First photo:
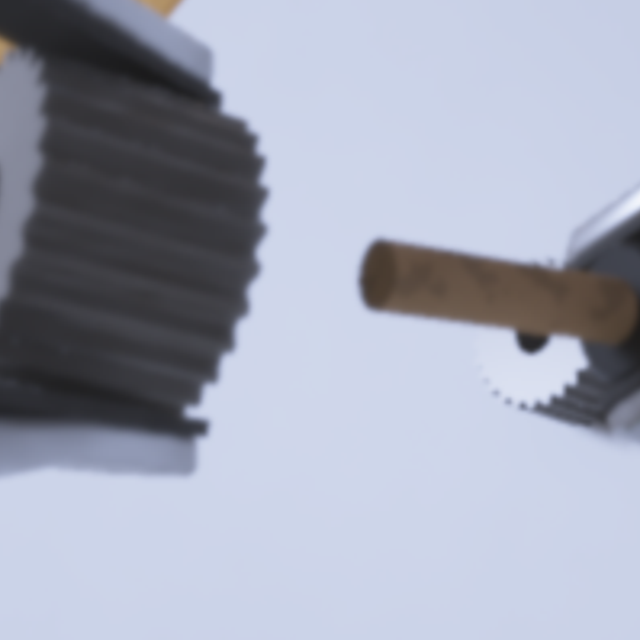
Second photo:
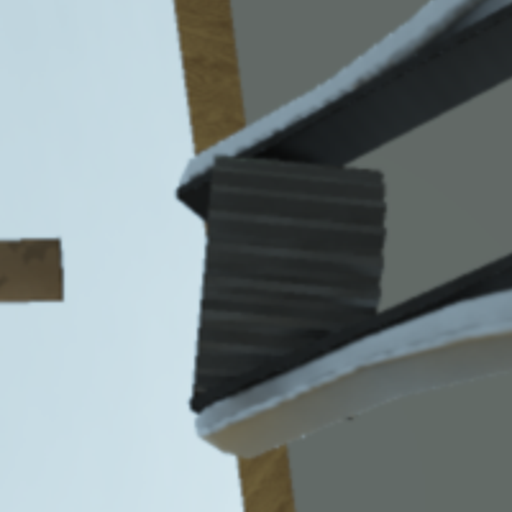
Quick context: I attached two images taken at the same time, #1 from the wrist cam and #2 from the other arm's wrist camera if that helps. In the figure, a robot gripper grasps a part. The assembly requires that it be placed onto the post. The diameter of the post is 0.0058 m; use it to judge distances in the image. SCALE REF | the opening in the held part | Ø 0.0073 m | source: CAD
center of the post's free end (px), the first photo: (376, 274)
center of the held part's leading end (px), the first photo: (195, 270)
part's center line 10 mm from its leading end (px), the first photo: (61, 233)
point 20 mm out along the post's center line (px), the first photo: (127, 237)
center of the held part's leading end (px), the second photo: (202, 281)
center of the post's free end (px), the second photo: (61, 269)
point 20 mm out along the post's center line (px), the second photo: (278, 262)
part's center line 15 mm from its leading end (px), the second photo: (358, 296)
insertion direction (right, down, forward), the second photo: [-1.00, 0.04, -0.05]
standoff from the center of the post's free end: 13.1 mm
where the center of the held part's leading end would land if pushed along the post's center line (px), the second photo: (64, 286)
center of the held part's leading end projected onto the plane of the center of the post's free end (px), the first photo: (351, 292)
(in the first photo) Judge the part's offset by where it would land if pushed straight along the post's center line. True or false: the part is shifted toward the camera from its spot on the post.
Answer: False
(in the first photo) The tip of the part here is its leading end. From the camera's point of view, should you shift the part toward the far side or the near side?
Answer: The near side
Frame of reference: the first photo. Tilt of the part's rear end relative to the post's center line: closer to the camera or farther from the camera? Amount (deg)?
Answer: farther, 3 degrees
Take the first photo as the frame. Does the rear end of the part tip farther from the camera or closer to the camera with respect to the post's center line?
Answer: farther
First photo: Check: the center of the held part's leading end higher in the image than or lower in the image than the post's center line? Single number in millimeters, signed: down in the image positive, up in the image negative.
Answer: +1.7
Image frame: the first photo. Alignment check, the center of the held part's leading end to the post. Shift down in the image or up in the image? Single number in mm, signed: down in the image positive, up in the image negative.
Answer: -1.7
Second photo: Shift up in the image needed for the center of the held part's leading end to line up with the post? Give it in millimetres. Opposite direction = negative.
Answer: +1.5
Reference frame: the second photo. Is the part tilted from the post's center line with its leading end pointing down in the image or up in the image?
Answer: up
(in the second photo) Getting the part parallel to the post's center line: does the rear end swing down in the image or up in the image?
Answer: up
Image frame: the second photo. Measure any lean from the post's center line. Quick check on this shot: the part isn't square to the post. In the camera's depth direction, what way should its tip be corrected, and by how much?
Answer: Toward the camera, 3°
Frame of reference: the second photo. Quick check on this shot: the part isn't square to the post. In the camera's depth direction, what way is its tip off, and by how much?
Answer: Away from the camera, 3°
